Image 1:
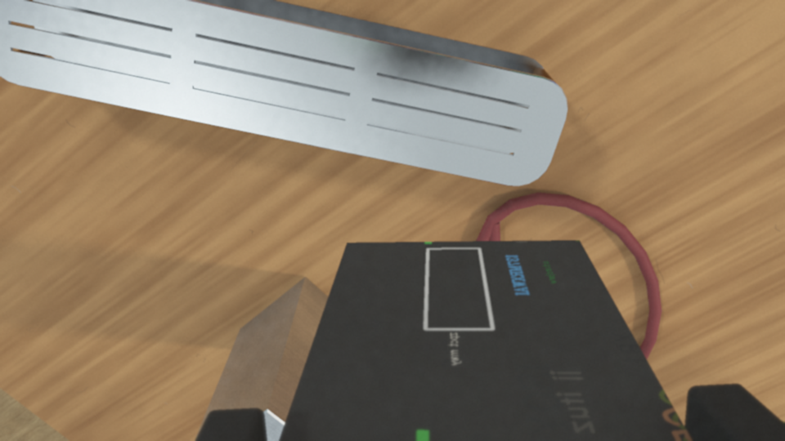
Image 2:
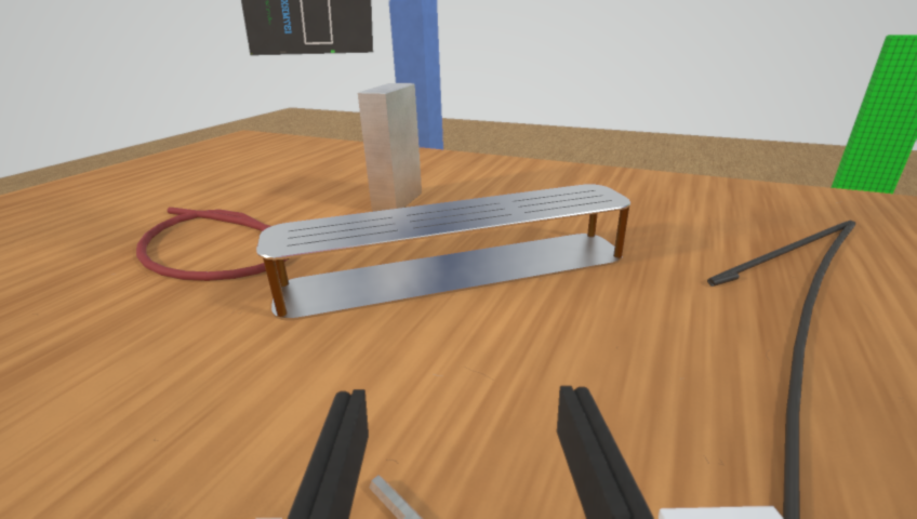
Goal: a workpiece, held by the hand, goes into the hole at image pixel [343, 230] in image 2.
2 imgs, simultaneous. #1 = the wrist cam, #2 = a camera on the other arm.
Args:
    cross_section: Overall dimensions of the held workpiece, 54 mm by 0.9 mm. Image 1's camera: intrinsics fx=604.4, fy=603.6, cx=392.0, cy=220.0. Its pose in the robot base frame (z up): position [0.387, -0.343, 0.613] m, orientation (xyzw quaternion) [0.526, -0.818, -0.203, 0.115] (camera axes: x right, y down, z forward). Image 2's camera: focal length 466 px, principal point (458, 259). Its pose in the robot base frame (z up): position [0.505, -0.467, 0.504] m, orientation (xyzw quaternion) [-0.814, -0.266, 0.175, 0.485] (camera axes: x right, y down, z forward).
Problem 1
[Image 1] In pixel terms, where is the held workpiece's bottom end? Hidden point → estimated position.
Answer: (461, 242)

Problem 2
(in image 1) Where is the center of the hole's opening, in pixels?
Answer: (447, 115)

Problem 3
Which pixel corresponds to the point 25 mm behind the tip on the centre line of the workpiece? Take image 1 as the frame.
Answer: (466, 293)

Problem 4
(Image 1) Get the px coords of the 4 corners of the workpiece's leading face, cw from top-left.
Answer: (352, 242), (573, 239), (572, 243), (353, 245)

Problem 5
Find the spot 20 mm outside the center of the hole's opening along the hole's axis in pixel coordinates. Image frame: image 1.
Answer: (450, 133)

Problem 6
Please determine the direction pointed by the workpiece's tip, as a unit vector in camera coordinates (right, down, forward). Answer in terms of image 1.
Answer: [0.07, -0.36, 0.93]

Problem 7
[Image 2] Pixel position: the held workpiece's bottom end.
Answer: (315, 53)

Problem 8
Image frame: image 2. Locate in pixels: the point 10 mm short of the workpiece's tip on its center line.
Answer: (312, 28)

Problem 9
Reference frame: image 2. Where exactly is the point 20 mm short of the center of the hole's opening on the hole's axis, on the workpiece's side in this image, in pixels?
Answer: (337, 193)

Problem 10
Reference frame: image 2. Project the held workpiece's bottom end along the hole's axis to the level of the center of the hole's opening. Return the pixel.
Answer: (342, 226)

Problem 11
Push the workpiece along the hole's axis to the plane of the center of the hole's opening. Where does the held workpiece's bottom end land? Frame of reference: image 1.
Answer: (443, 129)

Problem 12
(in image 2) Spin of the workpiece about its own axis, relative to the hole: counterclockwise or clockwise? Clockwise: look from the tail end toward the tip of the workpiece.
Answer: Counterclockwise

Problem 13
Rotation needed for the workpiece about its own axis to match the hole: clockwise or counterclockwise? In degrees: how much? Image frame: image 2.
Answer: 14.4° clockwise

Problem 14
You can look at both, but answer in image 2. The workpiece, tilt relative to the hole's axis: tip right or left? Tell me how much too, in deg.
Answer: 3.5° left

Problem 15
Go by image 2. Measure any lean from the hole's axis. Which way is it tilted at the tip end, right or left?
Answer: left

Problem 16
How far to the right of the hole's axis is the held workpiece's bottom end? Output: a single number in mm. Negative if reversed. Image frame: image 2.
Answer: 0.0

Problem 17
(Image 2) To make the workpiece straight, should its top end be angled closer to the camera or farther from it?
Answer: It should be angled farther from the camera.

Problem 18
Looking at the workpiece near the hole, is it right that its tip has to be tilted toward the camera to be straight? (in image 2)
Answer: Yes

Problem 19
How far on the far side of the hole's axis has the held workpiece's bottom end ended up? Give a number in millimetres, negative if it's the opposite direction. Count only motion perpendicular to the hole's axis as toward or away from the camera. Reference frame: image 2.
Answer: 5.3

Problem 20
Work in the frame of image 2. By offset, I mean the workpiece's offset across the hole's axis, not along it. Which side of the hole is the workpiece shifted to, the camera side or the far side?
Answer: The far side, 5.3 mm.

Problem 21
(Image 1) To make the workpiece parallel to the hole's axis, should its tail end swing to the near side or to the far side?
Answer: Far side

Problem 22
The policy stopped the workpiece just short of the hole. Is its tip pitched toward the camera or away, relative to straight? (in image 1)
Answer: Its tip is pitched away from the camera.
